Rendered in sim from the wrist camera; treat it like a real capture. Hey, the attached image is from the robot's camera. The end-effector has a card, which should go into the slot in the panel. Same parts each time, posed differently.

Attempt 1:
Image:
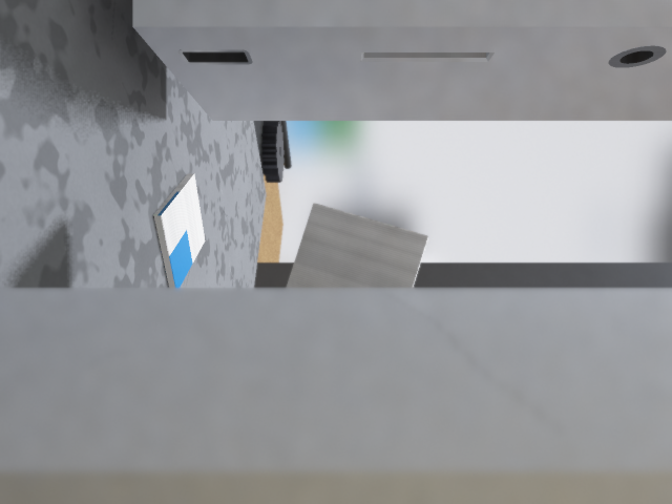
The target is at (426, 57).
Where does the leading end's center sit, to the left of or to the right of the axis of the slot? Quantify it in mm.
Left, 11.3 mm
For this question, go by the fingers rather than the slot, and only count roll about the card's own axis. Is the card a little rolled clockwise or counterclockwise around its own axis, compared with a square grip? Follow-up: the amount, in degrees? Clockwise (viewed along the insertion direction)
Counterclockwise, 12 degrees
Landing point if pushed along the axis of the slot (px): (369, 59)
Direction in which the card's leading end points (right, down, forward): [0.30, -0.95, 0.03]

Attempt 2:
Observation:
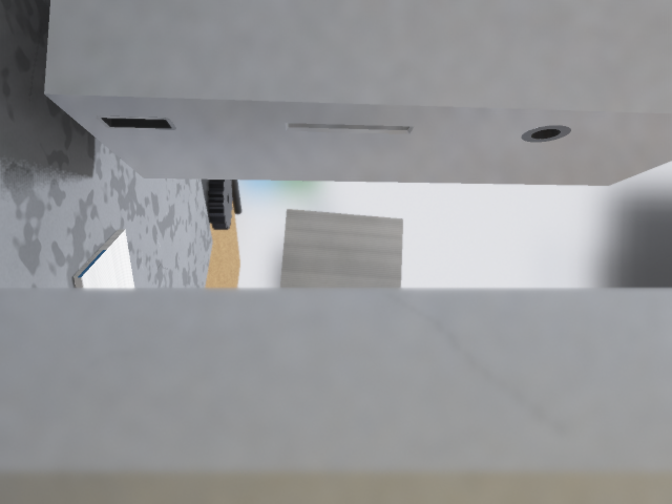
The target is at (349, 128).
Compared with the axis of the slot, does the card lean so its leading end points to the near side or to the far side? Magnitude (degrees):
Far side, 4 degrees
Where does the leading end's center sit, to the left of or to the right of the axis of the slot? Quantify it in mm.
Left, 1.1 mm
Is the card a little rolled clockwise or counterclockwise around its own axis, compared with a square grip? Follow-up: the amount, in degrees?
Clockwise, 6 degrees
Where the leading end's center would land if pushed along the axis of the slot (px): (344, 133)
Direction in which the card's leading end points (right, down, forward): [0.06, -0.98, 0.19]

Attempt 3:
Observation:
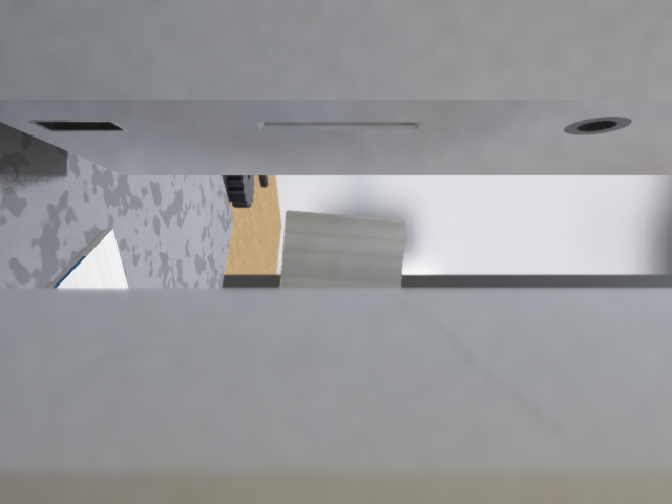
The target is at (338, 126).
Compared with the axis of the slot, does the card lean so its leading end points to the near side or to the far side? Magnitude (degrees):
Near side, 3 degrees
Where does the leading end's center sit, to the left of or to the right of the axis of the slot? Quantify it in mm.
Right, 1.5 mm
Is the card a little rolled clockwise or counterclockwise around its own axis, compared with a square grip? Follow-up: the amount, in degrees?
Clockwise, 12 degrees
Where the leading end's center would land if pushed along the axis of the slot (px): (346, 152)
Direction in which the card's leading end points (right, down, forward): [0.08, -1.00, -0.01]
